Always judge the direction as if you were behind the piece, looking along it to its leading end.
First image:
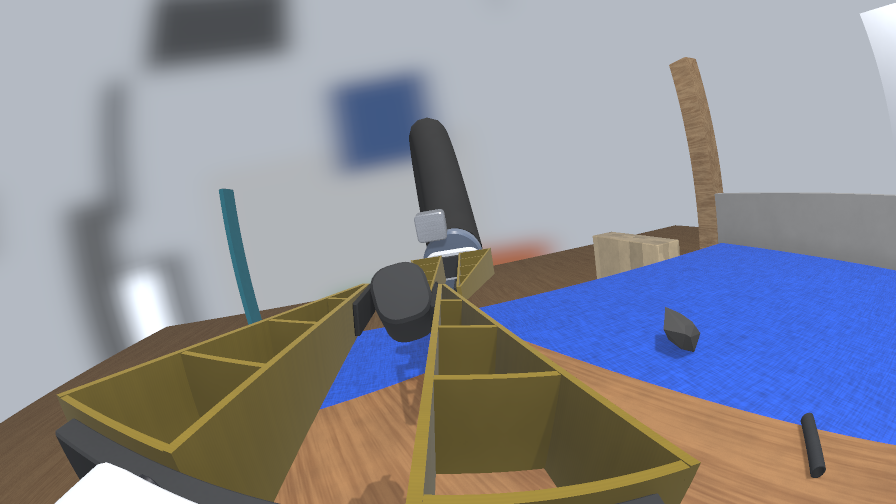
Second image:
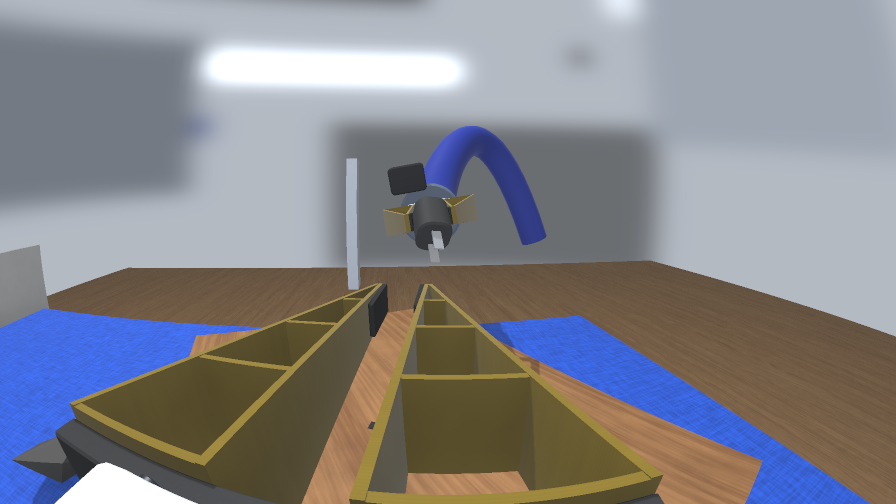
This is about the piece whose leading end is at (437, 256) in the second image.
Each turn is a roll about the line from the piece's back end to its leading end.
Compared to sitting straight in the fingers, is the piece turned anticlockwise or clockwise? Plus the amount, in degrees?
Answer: anticlockwise, 19.0 deg
